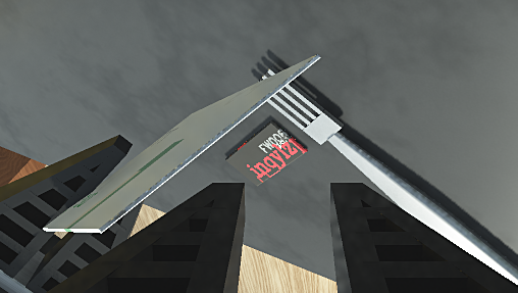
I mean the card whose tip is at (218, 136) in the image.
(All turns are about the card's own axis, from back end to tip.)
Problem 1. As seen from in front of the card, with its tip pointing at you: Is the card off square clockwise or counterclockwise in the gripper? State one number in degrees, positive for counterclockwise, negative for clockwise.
-15
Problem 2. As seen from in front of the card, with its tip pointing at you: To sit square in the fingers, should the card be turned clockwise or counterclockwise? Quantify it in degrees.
Counterclockwise, 15°
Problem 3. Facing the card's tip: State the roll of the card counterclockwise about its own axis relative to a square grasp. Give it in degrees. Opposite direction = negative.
-15
